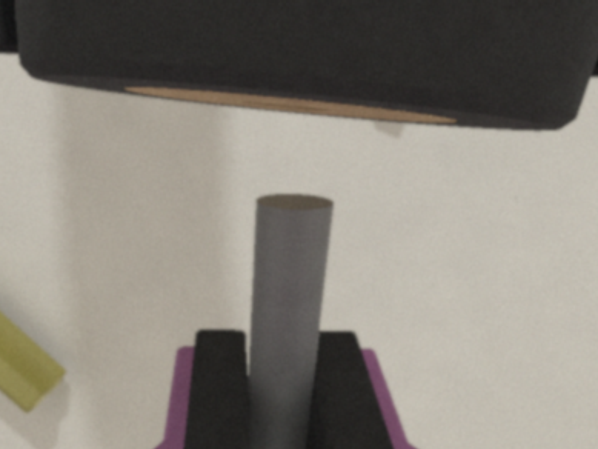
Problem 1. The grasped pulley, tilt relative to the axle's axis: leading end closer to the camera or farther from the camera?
closer
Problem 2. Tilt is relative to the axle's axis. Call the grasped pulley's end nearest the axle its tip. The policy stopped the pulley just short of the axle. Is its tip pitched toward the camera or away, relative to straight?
Its tip is pitched toward the camera.
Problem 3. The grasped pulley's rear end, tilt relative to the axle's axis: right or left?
right
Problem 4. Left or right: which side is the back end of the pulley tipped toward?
Right
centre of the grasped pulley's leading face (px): (287, 106)
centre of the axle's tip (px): (294, 201)
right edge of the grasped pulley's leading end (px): (547, 132)
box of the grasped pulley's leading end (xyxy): [20, 73, 572, 132]
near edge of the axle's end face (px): (294, 209)
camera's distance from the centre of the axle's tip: 5.4 cm
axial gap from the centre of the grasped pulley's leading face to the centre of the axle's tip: 7.9 mm
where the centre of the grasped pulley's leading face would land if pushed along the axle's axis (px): (281, 200)
